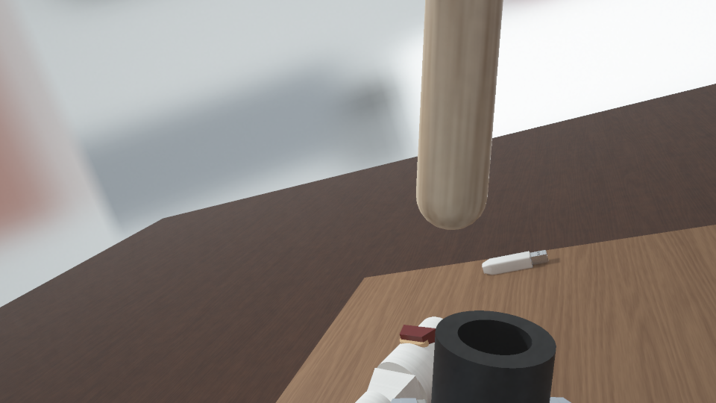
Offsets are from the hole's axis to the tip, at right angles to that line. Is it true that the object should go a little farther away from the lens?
Yes

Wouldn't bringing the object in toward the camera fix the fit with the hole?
No

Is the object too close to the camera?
Yes.

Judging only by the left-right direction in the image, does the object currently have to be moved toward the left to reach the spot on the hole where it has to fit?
No

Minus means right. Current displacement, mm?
5.8 mm
